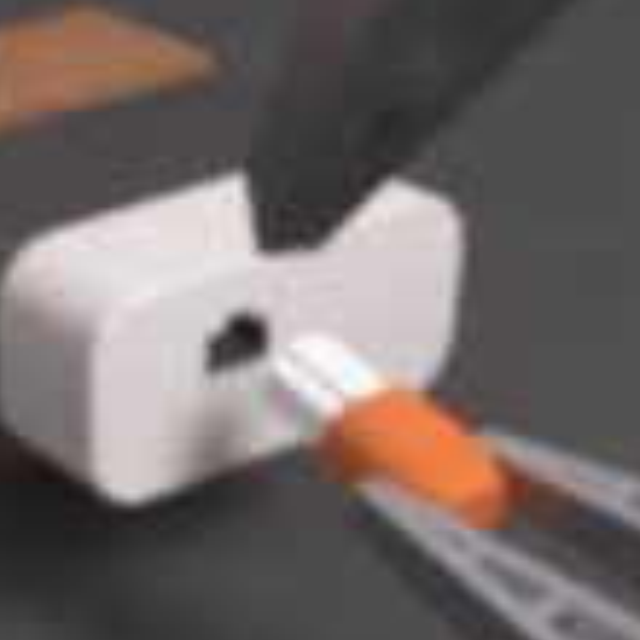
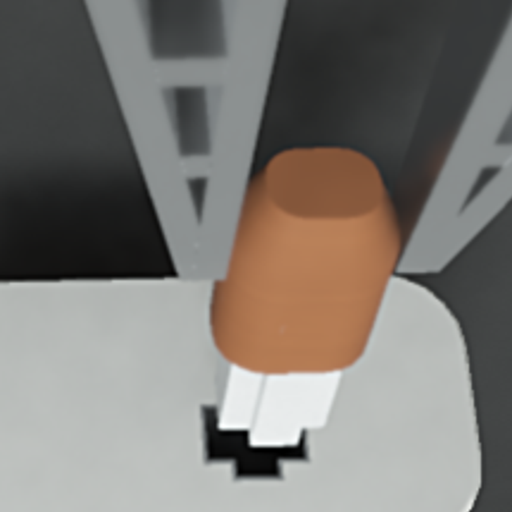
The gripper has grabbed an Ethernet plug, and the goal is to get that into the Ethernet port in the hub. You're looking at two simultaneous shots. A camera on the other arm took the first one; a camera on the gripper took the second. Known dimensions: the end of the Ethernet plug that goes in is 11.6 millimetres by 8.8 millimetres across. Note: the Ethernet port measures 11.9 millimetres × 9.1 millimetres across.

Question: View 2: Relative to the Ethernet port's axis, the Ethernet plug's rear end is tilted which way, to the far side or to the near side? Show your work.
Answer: Tip at [267, 403]
30 mm back along its center line: [310, 234]
If it were straight, that would be at [306, 280]
The difference has a component of 48.4 px to the far side
At about 9.38 px/mm, that's 48.4 / 9.38 = 5.2 mm
Its rear end leans asin(5.2 / 30) = 10° that way, so its tip points to the near side
Answer: Far side

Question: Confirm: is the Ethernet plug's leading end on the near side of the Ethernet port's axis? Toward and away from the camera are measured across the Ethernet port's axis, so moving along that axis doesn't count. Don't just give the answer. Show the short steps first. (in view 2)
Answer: View 2: tip at [267, 403], Ethernet port at [254, 433]
View 1: tip at [294, 369], Ethernet port at [237, 346]
Let g be the gap along the axis, d the offset away from view 2's camera, and s the offset to the right in view 2
s ≈ 0.5 mm
In view 2 it looks 3.6 mm out along the axis: 0.38 g + 0.93 d = 3.6
In view 1 it looks 8.8 mm out along the axis: 0.75 g + 0.2 d - 0.63 s = 8.8
Solving: g = 12.5 mm, d = -1.2 mm
Answer: Yes
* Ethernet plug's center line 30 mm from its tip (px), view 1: [436, 485]
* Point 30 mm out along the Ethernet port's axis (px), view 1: [379, 424]
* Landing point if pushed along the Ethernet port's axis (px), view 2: [255, 443]
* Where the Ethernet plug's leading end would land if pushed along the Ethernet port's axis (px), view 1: [238, 338]
